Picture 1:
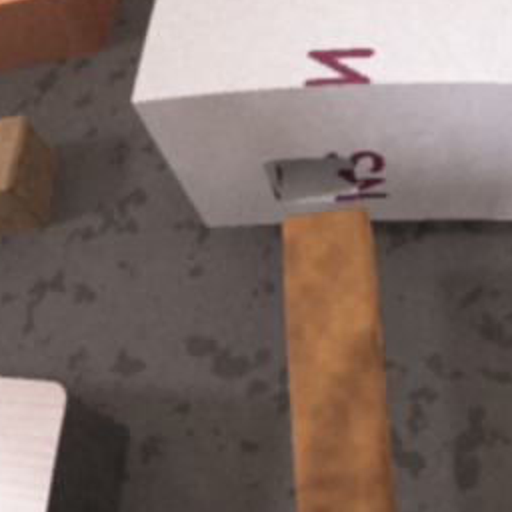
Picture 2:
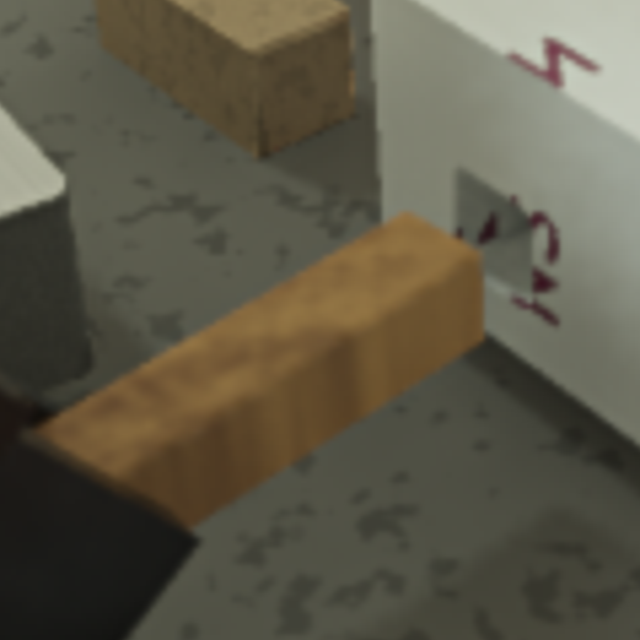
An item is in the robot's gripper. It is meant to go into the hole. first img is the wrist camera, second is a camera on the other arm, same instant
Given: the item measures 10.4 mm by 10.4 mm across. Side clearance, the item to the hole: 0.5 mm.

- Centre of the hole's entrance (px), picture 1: (312, 181)
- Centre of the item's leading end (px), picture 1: (329, 228)
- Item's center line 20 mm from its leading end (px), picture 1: (338, 380)
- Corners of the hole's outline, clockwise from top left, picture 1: (260, 160), (351, 156), (360, 200), (278, 203)
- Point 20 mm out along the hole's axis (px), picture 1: (303, 323)
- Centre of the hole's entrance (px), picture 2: (492, 238)
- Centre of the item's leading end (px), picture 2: (447, 273)
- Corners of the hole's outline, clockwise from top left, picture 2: (452, 160), (531, 213), (531, 315), (455, 260)
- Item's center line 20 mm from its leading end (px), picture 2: (283, 375)
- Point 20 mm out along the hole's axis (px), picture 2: (321, 322)
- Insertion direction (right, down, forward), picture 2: [0.78, -0.43, 0.46]
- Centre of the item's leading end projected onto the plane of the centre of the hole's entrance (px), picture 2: (510, 242)
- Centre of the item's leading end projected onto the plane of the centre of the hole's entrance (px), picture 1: (332, 176)
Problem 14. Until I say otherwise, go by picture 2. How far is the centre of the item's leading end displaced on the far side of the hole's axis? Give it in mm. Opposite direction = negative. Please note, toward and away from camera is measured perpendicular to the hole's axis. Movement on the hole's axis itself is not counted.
-3
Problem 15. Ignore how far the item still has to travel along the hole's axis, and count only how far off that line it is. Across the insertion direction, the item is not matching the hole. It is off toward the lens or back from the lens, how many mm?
Toward the lens, 3 mm.
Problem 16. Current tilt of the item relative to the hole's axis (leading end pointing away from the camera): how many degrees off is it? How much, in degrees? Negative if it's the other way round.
4
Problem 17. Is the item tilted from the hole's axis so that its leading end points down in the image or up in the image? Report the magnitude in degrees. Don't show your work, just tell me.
4 degrees up
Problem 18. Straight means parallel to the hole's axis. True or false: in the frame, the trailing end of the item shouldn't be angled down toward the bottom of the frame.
True
